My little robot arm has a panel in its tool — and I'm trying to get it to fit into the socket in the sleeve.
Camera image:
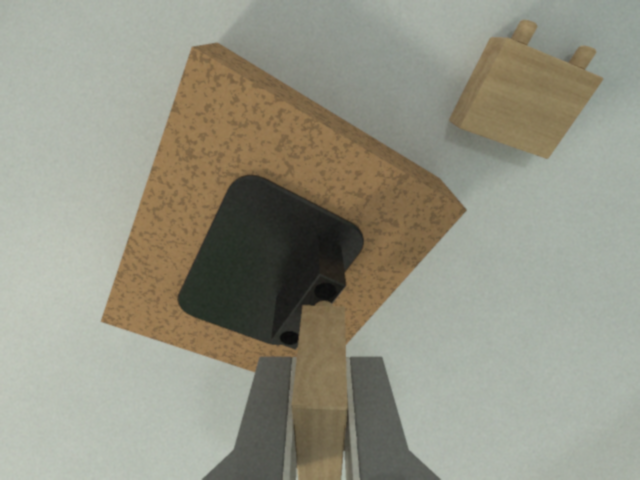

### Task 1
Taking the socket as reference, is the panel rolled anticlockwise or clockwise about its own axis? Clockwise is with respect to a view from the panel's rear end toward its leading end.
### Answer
Anticlockwise
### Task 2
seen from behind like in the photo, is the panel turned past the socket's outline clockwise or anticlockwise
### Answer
anticlockwise
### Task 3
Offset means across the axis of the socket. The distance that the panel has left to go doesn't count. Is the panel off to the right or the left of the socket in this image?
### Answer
The right
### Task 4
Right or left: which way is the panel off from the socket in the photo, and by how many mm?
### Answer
Right, 5.3 mm
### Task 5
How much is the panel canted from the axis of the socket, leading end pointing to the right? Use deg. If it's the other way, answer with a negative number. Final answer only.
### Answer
+4
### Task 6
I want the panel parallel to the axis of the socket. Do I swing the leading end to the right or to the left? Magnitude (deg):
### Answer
4 deg left
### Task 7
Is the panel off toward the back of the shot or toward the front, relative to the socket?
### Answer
Toward the back
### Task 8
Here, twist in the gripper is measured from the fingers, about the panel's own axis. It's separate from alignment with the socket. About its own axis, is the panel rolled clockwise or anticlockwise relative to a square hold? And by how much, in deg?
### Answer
0 deg
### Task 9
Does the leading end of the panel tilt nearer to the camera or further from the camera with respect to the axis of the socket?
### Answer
Nearer
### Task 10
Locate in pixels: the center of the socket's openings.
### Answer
(306, 315)
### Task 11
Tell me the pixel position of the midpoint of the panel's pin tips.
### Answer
(324, 331)
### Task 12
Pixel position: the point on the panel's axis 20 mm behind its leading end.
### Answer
(321, 392)
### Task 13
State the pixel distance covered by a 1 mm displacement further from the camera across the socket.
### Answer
2.4
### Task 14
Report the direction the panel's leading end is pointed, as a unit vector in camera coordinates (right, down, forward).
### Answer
[0.04, -0.57, 0.82]
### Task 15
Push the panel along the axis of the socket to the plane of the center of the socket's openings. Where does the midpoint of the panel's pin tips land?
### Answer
(323, 328)
